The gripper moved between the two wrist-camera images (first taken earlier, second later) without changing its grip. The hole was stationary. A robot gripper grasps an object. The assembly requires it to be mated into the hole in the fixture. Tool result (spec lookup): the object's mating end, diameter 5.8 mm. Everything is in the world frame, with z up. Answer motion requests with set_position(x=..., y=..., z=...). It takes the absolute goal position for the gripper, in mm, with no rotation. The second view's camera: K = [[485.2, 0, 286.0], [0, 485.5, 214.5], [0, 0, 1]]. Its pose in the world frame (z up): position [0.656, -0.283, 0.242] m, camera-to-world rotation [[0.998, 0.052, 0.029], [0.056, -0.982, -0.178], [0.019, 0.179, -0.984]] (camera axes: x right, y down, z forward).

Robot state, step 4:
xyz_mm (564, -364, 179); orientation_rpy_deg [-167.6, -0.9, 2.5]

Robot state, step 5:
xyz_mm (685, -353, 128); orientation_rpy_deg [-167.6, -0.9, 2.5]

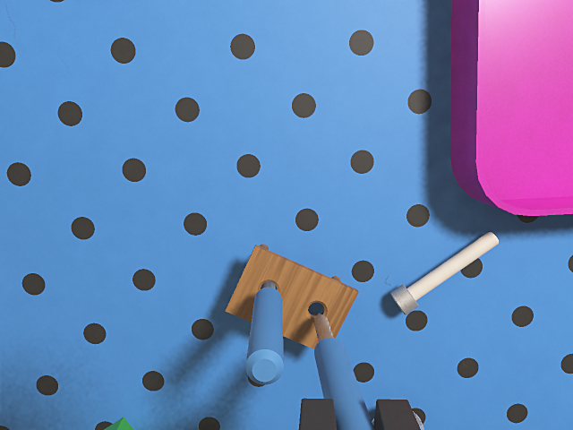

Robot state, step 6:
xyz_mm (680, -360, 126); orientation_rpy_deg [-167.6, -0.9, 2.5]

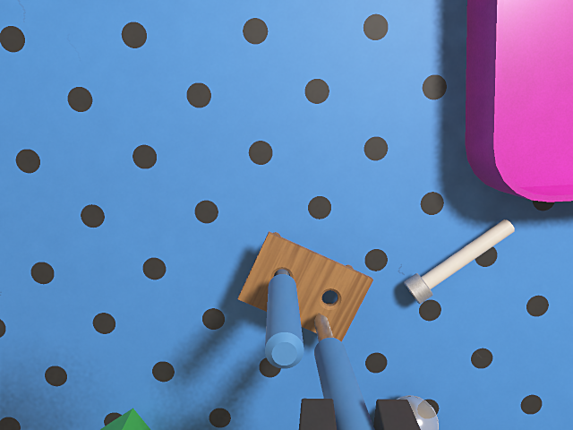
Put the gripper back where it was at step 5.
set_position(x=685, y=-353, z=128)
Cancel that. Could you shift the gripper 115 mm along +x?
set_position(x=795, y=-360, z=126)
